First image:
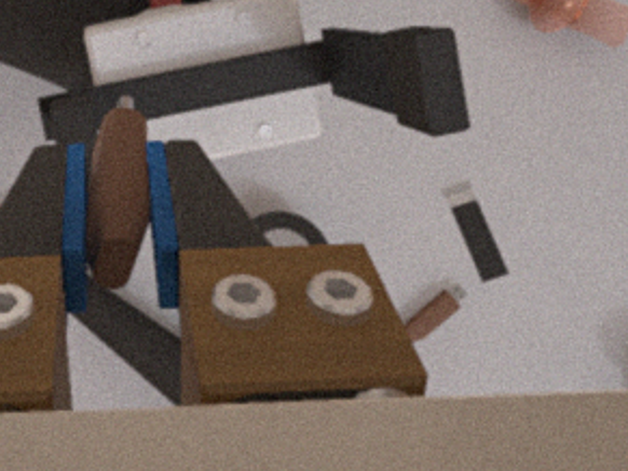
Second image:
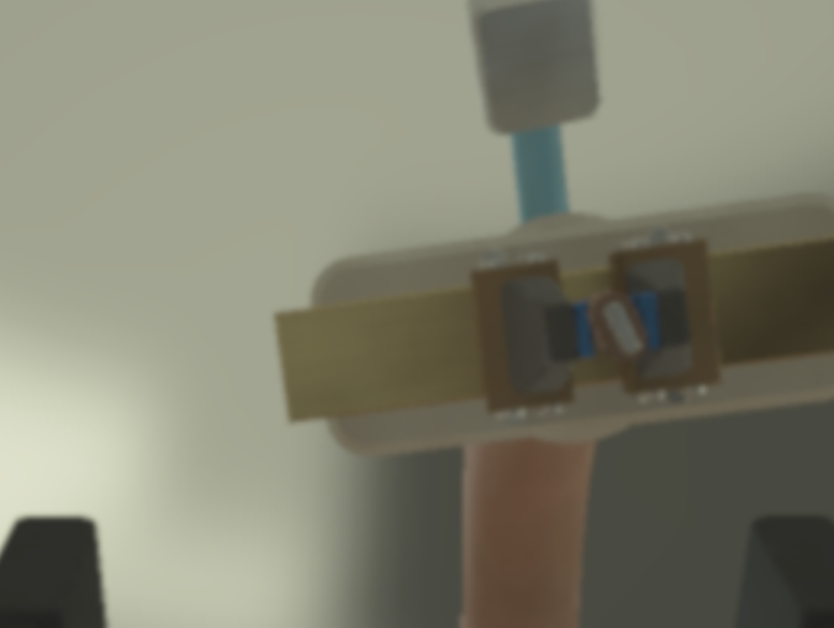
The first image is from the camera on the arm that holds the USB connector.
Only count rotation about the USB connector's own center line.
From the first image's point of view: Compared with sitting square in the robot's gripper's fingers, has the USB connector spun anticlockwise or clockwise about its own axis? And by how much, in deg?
18° clockwise
